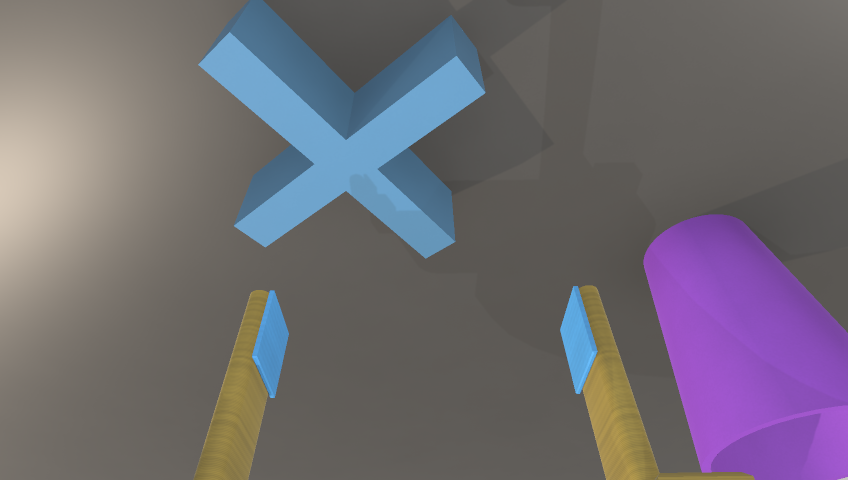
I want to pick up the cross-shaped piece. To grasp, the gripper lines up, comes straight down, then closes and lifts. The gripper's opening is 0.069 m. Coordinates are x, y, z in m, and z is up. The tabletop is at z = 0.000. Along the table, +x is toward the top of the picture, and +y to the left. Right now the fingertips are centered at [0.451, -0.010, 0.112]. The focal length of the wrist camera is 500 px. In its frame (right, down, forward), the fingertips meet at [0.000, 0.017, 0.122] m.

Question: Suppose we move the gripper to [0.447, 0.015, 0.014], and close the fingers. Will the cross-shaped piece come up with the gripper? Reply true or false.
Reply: true
